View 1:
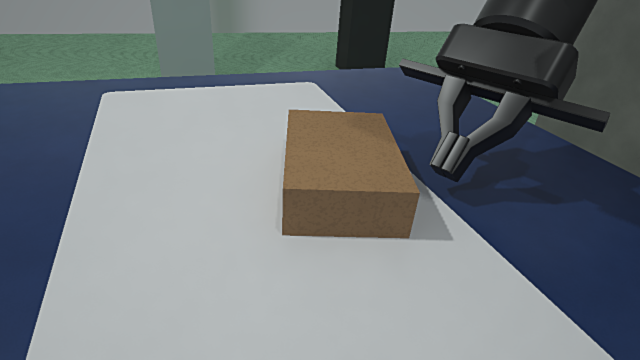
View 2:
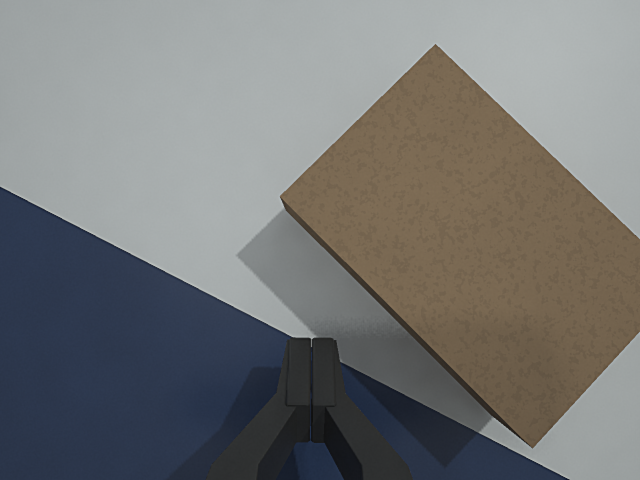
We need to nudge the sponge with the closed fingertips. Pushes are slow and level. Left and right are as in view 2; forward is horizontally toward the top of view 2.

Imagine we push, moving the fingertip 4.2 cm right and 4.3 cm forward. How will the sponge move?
It slides, and turns clockwise by about 20° (seen from above).

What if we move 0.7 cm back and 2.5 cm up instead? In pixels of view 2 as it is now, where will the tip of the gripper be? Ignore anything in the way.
[311, 401]

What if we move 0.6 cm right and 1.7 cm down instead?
[327, 348]
